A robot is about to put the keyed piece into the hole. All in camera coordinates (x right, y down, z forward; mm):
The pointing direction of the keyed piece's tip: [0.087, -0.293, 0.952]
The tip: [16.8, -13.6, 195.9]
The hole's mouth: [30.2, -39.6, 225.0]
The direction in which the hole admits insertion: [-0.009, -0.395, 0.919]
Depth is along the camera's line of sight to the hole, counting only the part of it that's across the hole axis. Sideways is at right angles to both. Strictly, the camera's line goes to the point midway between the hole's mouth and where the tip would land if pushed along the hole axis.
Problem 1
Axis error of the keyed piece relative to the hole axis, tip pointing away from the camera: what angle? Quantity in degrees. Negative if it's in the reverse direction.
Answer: 7.8
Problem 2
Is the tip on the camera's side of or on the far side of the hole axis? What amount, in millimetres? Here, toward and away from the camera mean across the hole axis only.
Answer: far side, 5.8 mm
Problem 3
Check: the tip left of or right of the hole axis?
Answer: left
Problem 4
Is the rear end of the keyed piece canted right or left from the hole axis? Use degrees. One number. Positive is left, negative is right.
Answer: 2.6
